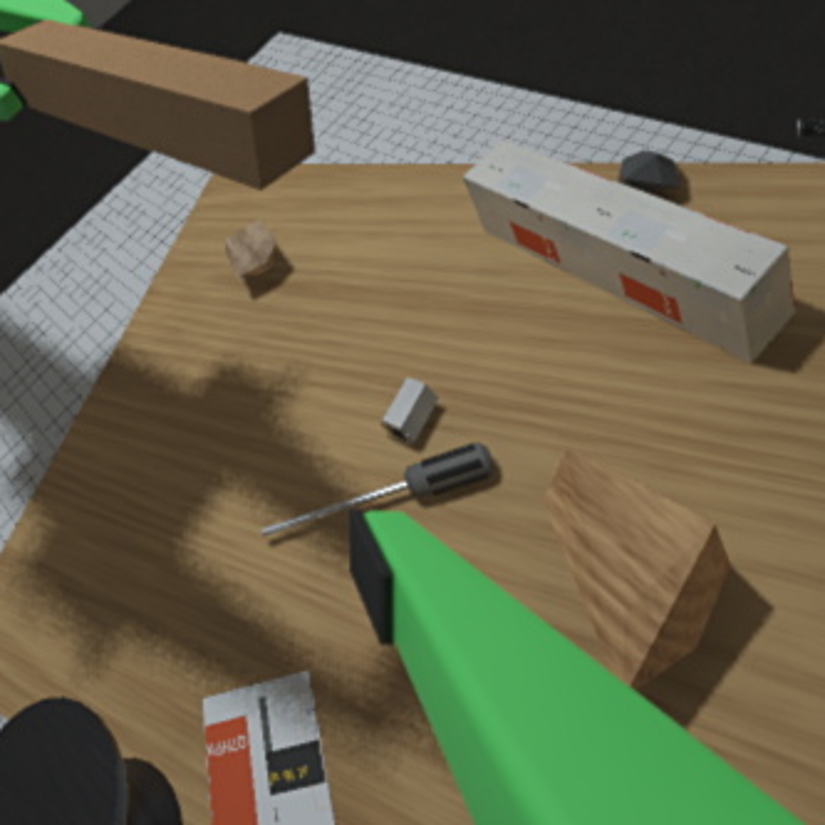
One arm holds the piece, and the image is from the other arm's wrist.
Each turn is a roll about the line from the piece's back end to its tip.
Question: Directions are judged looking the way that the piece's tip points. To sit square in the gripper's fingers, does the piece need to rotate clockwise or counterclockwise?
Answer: clockwise
